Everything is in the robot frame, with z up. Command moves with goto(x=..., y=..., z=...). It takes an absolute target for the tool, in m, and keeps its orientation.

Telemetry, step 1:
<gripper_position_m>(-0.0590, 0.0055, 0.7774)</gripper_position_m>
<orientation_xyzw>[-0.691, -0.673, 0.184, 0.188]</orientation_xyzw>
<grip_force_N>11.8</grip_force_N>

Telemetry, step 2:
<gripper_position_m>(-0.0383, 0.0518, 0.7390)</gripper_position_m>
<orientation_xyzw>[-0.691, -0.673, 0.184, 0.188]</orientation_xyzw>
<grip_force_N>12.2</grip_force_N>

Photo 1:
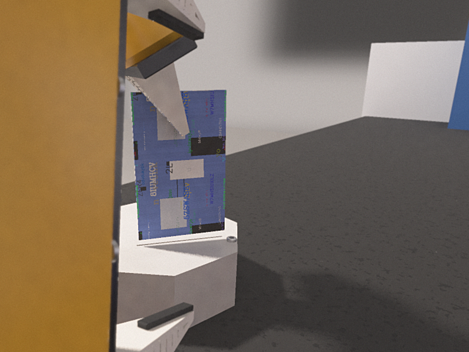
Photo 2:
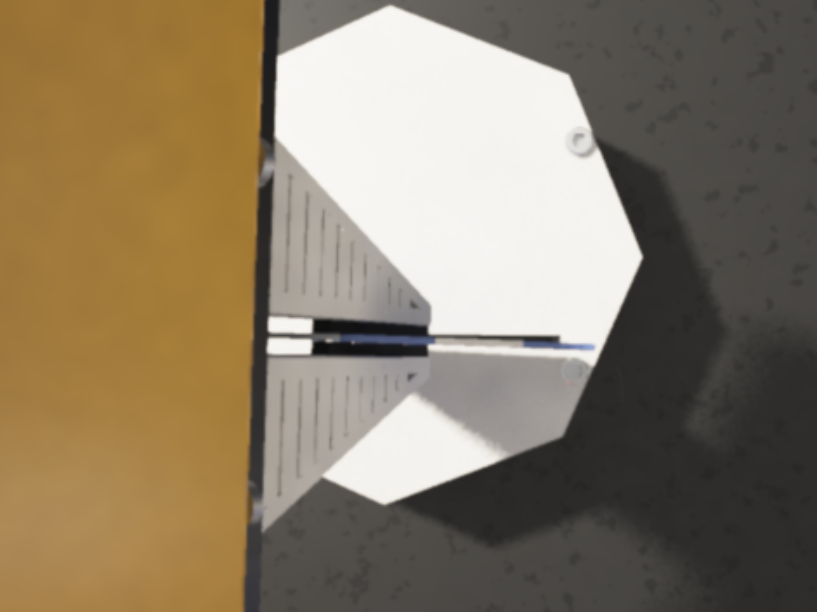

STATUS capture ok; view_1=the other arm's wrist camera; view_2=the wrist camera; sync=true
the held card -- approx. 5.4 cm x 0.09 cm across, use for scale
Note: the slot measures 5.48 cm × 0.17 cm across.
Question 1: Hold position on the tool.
goto(x=-0.0383, y=0.0518, z=0.7390)
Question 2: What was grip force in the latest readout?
12.2 N
